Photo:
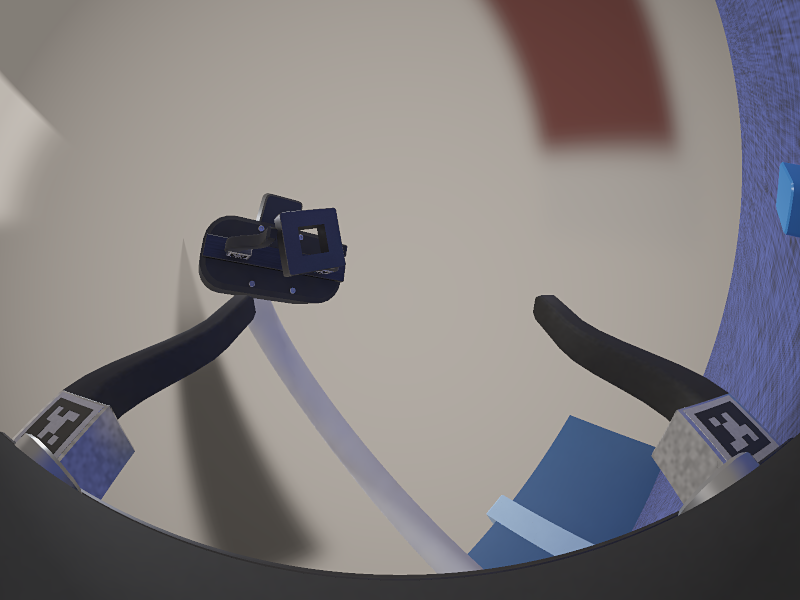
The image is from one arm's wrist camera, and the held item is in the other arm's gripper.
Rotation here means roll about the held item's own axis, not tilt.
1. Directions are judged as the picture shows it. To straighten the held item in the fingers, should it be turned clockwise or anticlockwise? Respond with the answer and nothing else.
Clockwise
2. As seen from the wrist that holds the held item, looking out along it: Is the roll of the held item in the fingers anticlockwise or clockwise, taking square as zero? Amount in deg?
20 deg clockwise
